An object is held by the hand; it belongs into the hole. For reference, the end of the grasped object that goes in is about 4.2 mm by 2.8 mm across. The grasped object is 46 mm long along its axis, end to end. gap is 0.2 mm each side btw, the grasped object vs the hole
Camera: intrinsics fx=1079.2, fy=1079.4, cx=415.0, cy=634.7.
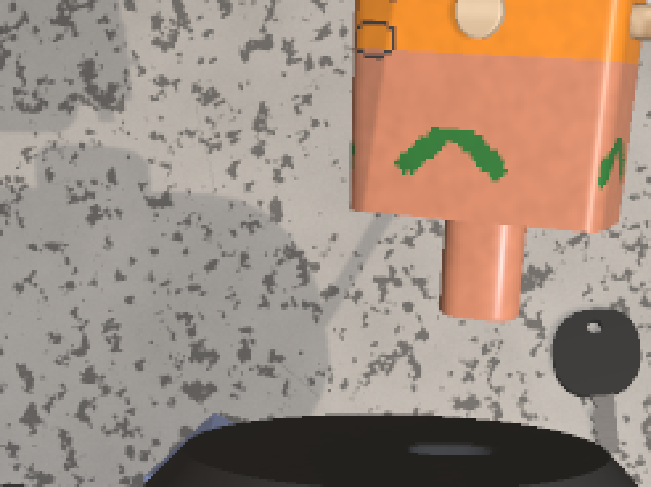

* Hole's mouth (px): [452, 449]
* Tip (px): [478, 315]
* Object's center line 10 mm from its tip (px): [494, 99]
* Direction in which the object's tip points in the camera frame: [-0.05, 0.89, 0.46]
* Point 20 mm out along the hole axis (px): [468, 12]
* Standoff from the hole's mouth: 6.6 mm
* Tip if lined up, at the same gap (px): [457, 316]
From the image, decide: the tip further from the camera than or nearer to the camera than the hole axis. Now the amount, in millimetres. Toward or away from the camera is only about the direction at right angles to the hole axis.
Further, 2.1 mm
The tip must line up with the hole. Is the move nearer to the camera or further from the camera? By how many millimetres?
Nearer, 2.1 mm
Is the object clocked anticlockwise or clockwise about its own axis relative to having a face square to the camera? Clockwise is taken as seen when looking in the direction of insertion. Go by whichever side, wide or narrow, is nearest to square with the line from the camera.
Clockwise
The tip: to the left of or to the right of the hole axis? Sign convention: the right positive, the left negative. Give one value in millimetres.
1.1
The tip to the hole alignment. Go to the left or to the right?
Left
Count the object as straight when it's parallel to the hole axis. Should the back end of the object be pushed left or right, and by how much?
Left, 2°
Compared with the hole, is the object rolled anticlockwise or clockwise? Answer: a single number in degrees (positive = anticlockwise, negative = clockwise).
-19
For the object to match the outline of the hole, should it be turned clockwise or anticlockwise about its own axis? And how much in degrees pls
Anticlockwise, 19°
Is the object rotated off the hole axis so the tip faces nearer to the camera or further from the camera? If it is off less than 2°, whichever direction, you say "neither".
Further
